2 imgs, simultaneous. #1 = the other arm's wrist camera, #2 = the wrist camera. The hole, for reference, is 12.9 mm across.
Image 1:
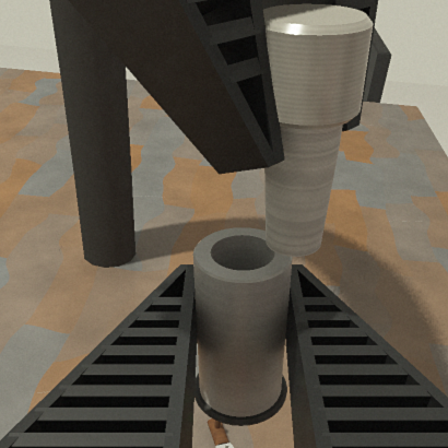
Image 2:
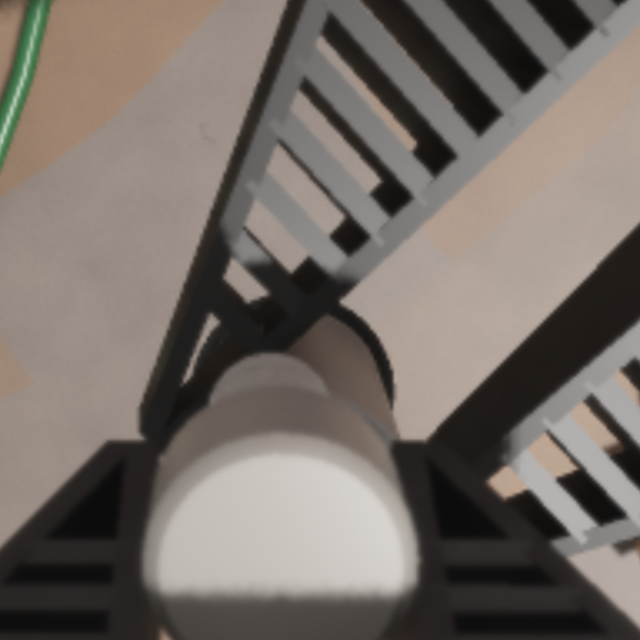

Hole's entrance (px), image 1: (242, 252)
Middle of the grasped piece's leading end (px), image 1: (293, 241)
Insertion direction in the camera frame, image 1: [0.00, 0.79, 0.61]
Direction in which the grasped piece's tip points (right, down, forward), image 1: [0.00, 0.79, 0.61]
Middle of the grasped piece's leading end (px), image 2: (270, 413)
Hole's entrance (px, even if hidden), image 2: (305, 504)
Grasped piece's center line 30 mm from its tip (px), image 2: (277, 527)
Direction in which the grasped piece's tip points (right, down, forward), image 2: [0.00, -0.37, 0.93]
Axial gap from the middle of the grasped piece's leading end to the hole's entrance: 5.2 mm
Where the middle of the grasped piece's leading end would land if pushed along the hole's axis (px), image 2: (269, 397)
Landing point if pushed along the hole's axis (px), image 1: (291, 264)
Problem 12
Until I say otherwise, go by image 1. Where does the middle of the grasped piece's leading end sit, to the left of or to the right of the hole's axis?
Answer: Right
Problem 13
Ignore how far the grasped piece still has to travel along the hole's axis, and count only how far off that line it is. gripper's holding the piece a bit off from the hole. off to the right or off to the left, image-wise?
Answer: to the right
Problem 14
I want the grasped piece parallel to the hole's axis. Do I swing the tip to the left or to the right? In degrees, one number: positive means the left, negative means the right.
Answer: 0
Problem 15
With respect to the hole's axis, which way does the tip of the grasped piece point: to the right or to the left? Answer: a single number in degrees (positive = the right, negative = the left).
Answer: 0
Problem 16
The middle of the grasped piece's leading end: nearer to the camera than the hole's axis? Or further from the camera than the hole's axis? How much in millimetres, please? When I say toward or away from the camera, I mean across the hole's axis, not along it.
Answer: Nearer, 3.6 mm
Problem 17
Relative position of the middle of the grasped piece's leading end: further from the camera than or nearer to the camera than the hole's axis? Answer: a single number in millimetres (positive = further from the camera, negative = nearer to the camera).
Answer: -3.6
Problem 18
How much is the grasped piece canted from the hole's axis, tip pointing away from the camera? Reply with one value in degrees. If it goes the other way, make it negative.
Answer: 0
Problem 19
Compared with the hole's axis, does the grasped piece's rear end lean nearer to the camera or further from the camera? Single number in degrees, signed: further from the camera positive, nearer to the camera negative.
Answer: 0
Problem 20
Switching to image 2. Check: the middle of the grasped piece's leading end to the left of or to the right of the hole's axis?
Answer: Left
